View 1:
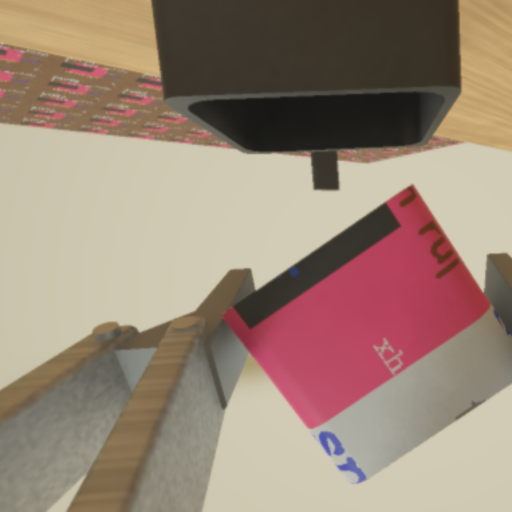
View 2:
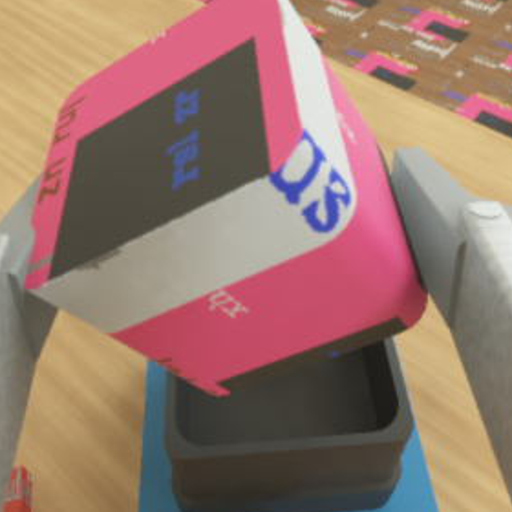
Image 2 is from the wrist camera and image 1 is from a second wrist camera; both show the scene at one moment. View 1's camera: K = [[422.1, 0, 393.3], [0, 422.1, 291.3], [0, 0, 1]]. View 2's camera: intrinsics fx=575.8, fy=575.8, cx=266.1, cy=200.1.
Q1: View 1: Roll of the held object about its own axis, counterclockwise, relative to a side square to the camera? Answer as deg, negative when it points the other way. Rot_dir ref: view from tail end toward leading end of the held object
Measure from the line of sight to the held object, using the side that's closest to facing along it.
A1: 6
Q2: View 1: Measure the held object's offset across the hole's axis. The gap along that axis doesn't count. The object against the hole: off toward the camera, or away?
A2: away
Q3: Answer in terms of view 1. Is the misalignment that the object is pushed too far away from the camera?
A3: Yes
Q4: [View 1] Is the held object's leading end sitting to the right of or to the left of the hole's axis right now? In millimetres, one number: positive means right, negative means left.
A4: -3
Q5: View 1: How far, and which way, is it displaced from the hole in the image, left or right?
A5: 3 mm left
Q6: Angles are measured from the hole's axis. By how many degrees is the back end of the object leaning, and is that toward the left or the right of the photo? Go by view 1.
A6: 31°, toward the right.
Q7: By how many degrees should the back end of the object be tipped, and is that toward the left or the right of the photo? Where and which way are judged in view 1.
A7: 31°, toward the left.
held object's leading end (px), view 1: (325, 246)
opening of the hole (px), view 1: (328, 128)
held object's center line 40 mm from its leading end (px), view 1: (411, 368)
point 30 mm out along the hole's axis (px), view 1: (337, 251)
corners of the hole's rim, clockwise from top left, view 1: (173, 101), (451, 89), (419, 145), (251, 153)
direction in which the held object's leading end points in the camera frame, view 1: [-0.56, -0.82, -0.15]
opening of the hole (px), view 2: (279, 335)
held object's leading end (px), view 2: (294, 258)
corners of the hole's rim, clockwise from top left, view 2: (179, 260), (361, 247), (405, 429), (173, 449)
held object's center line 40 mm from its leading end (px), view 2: (180, 144)
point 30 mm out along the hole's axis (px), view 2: (281, 263)
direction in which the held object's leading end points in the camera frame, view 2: [0.52, 0.55, 0.66]
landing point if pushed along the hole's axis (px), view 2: (290, 326)
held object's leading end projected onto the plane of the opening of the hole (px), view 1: (316, 131)
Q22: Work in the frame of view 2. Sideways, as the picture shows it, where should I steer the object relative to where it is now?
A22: Further left
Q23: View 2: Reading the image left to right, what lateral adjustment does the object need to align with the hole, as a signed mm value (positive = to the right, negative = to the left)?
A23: -3 mm
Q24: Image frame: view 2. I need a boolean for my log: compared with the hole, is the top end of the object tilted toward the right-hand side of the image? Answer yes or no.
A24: no
